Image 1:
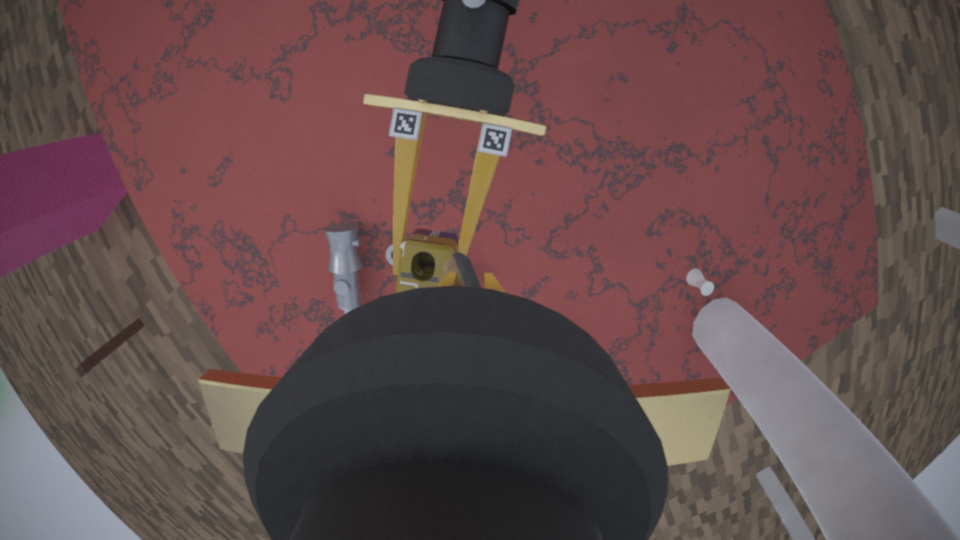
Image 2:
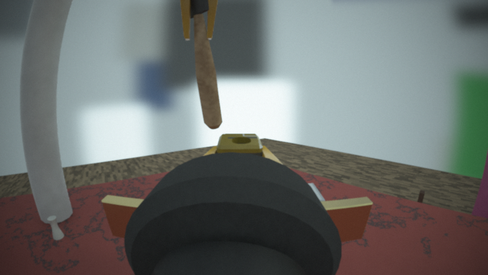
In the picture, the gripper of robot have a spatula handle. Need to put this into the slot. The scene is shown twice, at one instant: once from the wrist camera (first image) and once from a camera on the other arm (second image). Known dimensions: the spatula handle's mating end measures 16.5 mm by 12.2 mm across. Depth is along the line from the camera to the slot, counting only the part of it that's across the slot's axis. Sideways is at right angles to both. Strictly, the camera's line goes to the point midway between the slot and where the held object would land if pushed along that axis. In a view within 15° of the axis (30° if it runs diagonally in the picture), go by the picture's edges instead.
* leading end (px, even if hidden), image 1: [455, 270]
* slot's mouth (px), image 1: [422, 266]
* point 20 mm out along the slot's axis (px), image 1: [418, 275]
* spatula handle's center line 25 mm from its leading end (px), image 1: [459, 274]
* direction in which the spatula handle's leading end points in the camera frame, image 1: [-0.13, -0.08, 0.99]
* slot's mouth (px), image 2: [241, 140]
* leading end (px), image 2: [213, 126]
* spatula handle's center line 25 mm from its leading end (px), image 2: [208, 94]
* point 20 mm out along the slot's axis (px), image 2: [241, 114]
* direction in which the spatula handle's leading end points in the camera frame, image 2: [0.09, 0.89, 0.45]
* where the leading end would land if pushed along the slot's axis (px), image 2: [214, 141]
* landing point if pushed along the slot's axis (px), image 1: [456, 266]

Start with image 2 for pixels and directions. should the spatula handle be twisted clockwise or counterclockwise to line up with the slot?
clockwise

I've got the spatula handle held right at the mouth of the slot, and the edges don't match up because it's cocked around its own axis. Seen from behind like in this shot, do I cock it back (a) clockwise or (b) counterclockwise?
a

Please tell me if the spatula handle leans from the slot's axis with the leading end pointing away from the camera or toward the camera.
away

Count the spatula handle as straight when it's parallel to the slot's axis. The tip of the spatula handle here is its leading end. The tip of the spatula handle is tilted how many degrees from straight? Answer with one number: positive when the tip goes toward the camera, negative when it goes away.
-10.7°

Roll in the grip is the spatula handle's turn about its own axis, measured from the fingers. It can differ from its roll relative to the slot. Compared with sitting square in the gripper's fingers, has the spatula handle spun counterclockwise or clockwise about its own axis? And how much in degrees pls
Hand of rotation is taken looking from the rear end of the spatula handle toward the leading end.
counterclockwise, 22.4 degrees

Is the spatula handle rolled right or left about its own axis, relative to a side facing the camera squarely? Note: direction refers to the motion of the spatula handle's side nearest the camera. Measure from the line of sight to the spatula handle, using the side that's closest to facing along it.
right

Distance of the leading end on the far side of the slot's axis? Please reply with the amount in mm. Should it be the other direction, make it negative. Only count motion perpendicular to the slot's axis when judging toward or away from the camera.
-2.8

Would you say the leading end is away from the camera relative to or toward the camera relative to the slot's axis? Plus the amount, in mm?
toward, 2.8 mm

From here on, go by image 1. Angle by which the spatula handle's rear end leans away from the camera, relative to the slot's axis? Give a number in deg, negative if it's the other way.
-11.9

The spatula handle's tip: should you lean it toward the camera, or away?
toward

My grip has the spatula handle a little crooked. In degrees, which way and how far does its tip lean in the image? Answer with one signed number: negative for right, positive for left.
3.2°
